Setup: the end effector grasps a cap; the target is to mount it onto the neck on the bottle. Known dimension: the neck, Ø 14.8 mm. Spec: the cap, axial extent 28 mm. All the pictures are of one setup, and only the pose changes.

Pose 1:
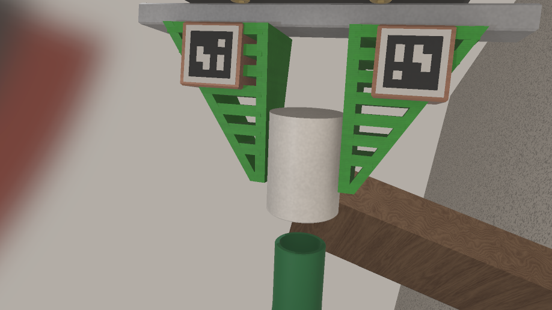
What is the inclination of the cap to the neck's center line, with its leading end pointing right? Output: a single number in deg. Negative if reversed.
0
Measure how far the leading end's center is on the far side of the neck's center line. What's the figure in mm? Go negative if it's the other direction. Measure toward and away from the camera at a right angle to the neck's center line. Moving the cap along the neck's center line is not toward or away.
0.0
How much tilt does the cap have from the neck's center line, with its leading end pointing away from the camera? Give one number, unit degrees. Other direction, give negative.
0

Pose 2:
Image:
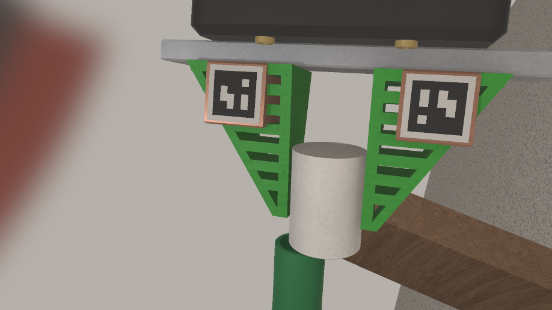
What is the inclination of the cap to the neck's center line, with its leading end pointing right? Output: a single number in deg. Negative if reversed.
1
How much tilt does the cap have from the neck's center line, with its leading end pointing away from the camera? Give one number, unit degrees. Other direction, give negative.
0

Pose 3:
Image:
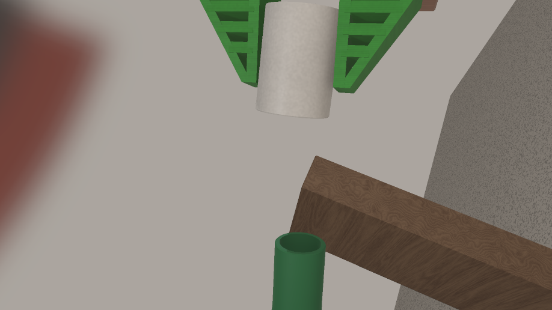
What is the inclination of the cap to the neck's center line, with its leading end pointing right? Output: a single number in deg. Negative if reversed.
-4
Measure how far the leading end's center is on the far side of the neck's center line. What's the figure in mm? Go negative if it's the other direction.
2.7
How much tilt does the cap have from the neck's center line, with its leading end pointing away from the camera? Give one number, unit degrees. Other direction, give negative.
-3

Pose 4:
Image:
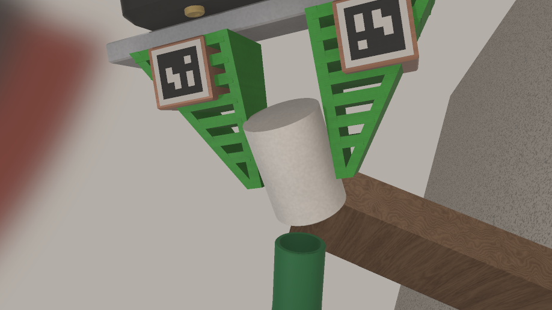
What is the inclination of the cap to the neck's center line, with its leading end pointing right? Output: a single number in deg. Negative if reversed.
19
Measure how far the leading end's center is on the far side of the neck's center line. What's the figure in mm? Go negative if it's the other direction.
-1.7
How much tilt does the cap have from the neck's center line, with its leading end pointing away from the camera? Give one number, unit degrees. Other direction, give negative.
11

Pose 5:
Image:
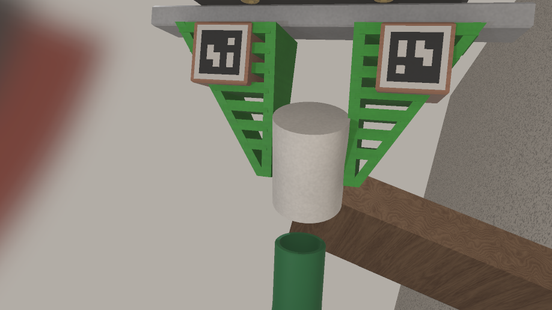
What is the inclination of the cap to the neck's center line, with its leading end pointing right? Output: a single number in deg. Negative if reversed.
0
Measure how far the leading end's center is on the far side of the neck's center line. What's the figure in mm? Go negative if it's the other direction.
5.4
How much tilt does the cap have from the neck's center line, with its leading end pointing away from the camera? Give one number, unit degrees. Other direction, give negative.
16

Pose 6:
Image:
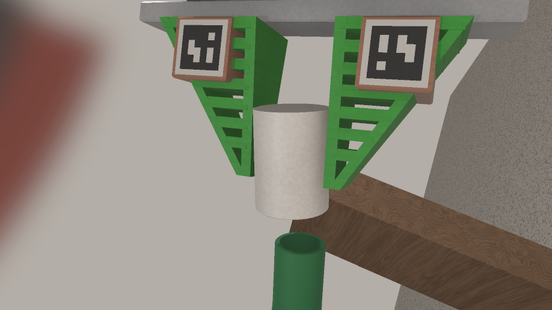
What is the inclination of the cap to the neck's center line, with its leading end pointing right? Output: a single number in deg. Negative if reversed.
3
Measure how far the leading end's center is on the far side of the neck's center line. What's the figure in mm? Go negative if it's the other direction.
-1.9
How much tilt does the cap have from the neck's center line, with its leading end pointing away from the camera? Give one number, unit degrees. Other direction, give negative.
-1

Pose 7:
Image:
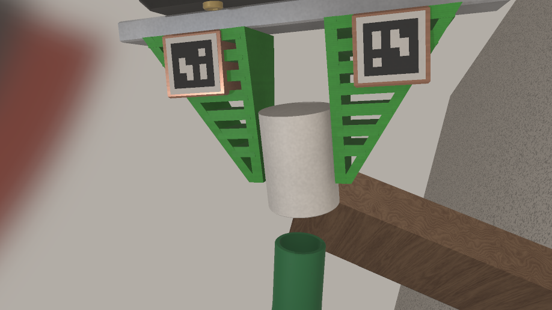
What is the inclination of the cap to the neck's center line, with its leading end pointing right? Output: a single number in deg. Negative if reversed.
7
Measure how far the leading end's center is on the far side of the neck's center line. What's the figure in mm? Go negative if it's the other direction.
2.1
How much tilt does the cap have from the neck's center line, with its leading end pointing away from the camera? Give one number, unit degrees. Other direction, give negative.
3
